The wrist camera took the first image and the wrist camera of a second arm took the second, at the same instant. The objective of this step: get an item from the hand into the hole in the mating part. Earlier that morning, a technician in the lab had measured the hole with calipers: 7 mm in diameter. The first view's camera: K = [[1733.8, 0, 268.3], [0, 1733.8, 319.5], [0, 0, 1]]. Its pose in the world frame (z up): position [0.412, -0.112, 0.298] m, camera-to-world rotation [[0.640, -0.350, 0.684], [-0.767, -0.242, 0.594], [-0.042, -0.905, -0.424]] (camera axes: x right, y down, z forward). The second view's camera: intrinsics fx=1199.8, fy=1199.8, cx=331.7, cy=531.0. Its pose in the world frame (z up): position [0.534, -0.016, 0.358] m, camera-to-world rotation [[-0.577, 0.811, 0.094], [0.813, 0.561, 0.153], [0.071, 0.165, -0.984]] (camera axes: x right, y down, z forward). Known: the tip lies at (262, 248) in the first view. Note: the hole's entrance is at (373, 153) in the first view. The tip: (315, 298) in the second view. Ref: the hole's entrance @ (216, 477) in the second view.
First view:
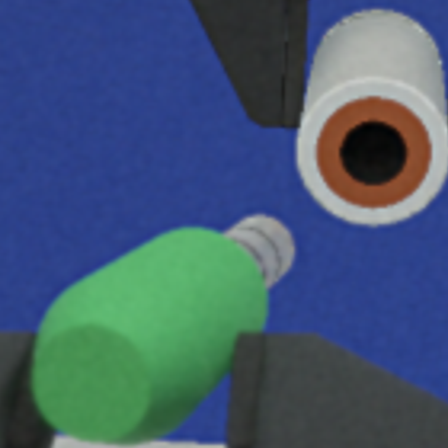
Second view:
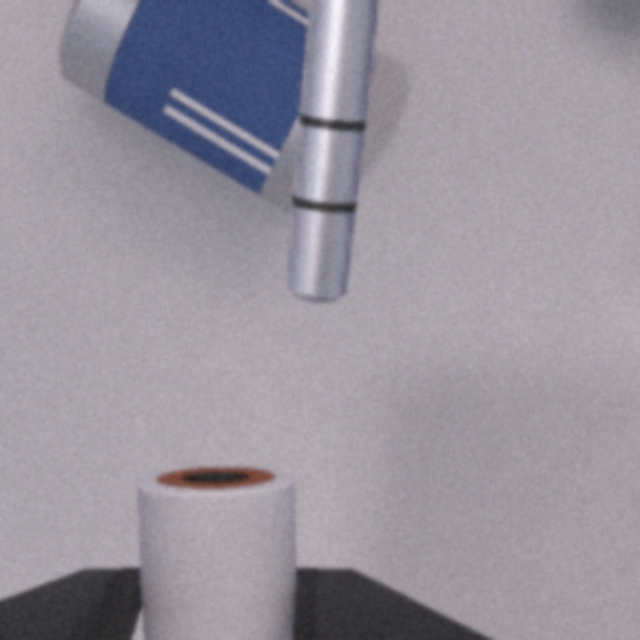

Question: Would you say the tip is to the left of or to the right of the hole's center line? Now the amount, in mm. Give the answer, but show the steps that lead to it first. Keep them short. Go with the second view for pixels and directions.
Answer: Tip at (315, 298), hole at (216, 477)
Gap along the axis ≈ 17.4 mm
Pushed straight in, it lands at (317, 468)
Its miss has a component of 101.1 px to the right
Scale that way ≈ 9.79 px/mm
Offset = 101.1 / 9.79 = 10.3 mm
Final answer: 10.3 mm right
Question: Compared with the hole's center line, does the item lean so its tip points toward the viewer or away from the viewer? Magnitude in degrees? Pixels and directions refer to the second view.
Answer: 11° away
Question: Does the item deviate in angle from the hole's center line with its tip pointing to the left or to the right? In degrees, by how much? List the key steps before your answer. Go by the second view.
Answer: Tip at (315, 298)
20 mm back along its center line: (336, 88)
If it were straight, that would be at (312, 88)
The difference has a component of 21.3 px to the right
At about 10.44 px/mm, that's 21.3 / 10.44 = 2.0 mm
Its tail end leans asin(2.0 / 20) = 6° that way, so its tip points to the left
Final answer: 6° left
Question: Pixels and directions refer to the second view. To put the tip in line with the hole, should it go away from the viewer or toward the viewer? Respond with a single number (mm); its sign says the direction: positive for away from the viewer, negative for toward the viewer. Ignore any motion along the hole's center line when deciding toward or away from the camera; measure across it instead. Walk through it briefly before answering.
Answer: The second view: tip at (315, 298), hole at (216, 477)
The first view: tip at (262, 248), hole at (373, 153)
Let g be the gap along the axis, d the offset away from the second view's camera, and s the offset to the right in the second view
s ≈ 10.3 mm
In the second view it looks 17.8 mm out along the axis: 0.98 g + 0.18 d - 0.01 s = 17.8
In the first view it looks 9.3 mm out along the axis: 0.28 g + 0.96 d + 0.04 s = 9.3
Solving: g = 17.5 mm, d = 4.2 mm
Final answer: -4.2
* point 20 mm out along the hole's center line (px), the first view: (371, 213)
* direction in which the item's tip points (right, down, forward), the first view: [0.17, -0.18, 0.97]
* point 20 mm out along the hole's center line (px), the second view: (209, 273)
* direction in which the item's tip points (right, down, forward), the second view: [-0.10, 0.91, 0.40]
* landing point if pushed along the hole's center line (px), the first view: (274, 193)
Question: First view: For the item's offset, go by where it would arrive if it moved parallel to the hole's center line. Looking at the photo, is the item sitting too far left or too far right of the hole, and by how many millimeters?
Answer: Too far left, 9.6 mm
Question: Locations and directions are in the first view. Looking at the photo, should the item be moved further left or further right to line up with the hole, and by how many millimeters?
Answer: Further right, 9.6 mm
